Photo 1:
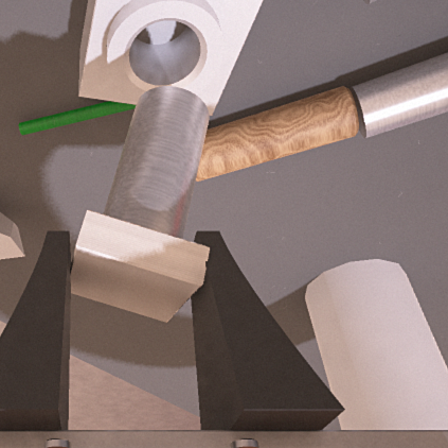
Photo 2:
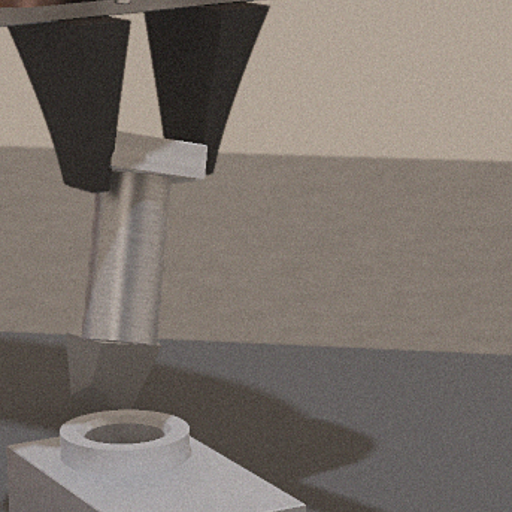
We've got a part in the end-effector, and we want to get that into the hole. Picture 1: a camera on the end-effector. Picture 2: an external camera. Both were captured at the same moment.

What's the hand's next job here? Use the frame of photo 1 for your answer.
Swing the part's back end 17° right and 6° to the near side, pivoting on its tip. Move the part 1.8 mm to the near side. Then slide it straight in.
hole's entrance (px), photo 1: (165, 58)
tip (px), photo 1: (171, 114)
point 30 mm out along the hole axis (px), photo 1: (173, 113)
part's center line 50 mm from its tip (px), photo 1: (136, 249)
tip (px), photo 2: (119, 341)
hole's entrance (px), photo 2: (124, 429)
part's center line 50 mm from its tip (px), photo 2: (134, 180)
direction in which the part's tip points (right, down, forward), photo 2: [-0.09, 1.00, -0.01]
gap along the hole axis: 28.0 mm
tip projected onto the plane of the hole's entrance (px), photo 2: (121, 428)
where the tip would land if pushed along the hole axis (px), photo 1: (164, 63)
